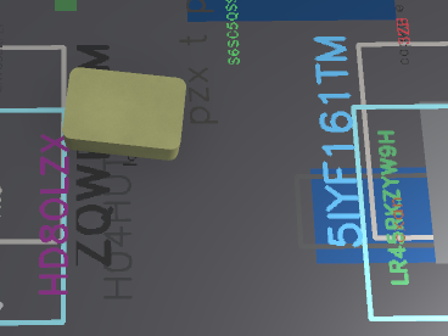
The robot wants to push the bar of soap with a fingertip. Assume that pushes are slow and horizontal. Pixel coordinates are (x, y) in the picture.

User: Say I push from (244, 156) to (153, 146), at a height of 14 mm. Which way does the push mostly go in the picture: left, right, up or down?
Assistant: left

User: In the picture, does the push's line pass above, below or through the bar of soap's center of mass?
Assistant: Below it

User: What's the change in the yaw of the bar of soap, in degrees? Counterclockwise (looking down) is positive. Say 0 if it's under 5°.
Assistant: -20
